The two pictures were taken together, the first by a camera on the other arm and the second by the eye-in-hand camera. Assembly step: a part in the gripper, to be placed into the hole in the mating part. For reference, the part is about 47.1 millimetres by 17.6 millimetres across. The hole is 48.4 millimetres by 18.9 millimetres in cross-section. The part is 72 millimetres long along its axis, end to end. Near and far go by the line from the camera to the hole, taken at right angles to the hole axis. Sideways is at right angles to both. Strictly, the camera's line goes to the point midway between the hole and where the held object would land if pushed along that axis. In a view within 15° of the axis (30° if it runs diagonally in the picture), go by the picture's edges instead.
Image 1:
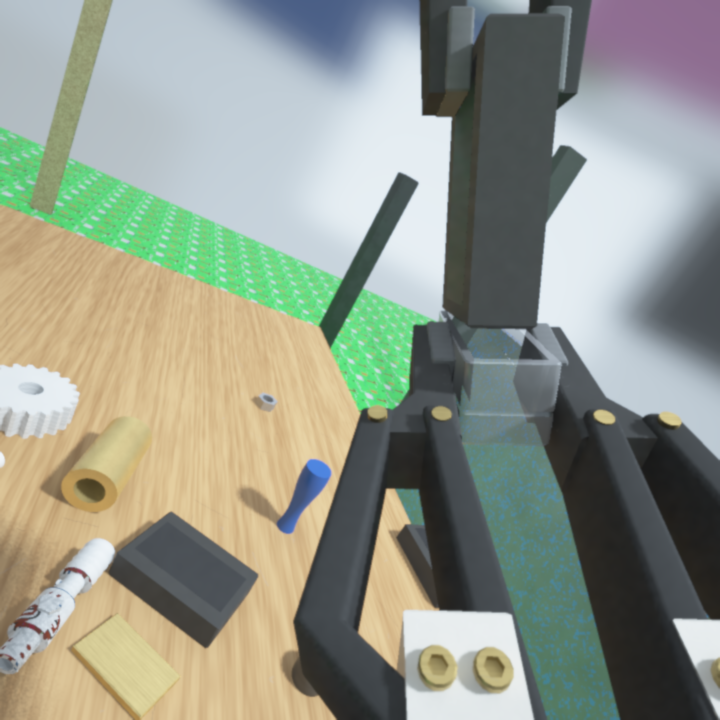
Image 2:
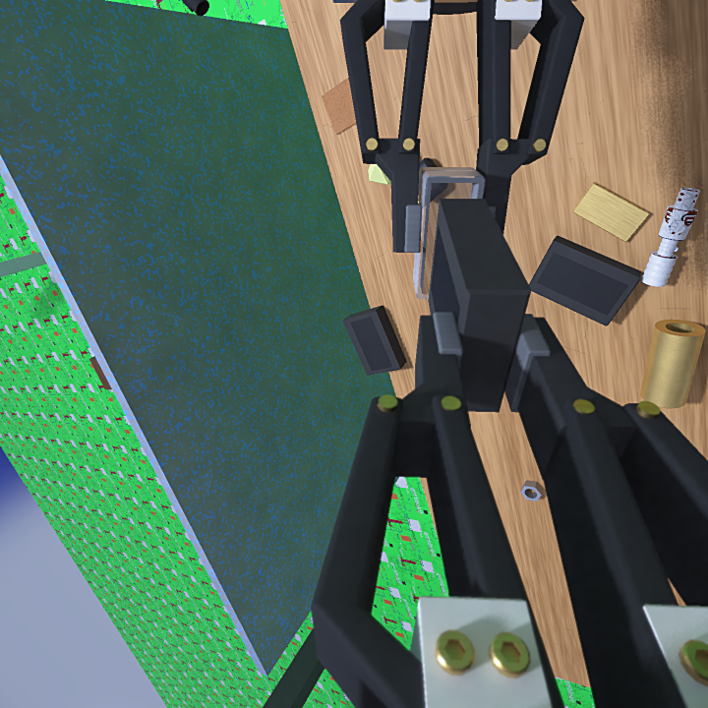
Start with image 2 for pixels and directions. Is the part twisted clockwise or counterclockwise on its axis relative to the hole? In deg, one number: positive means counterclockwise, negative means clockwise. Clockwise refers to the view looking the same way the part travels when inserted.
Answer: 0

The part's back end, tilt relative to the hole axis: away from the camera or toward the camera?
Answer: away

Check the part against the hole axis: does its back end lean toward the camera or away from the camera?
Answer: away

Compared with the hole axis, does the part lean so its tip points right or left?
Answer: right

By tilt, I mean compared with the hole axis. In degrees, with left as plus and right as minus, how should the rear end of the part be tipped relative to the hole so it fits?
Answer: -4°

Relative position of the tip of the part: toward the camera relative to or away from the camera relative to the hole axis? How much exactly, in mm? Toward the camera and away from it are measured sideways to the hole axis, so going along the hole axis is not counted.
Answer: 4 mm away

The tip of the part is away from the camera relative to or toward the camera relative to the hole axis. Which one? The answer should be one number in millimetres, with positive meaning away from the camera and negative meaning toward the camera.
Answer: 4
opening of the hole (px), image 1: (490, 332)
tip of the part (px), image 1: (481, 318)
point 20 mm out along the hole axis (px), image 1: (497, 265)
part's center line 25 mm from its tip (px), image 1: (487, 233)
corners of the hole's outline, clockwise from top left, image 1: (446, 311), (501, 312), (549, 360), (474, 358)
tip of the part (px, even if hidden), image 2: (454, 252)
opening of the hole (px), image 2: (448, 242)
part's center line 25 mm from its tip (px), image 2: (462, 281)
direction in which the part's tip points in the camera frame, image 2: [0.04, -0.62, 0.79]
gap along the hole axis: 3 mm
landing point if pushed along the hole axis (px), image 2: (452, 250)
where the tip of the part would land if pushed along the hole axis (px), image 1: (480, 328)

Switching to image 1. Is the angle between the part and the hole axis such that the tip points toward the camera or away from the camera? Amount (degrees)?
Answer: 8 degrees toward

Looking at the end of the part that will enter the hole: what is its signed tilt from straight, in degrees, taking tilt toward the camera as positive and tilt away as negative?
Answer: 8°
